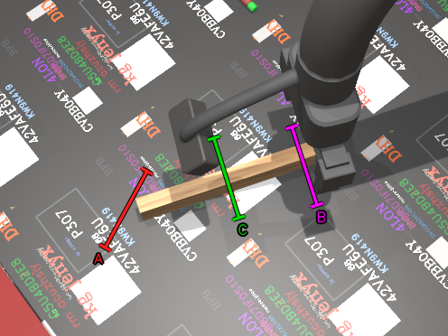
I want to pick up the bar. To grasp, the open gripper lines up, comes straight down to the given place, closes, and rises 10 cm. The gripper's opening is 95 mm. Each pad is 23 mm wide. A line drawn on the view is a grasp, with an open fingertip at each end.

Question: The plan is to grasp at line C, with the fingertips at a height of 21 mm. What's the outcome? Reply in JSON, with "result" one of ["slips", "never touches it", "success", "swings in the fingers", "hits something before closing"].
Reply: {"result": "success"}
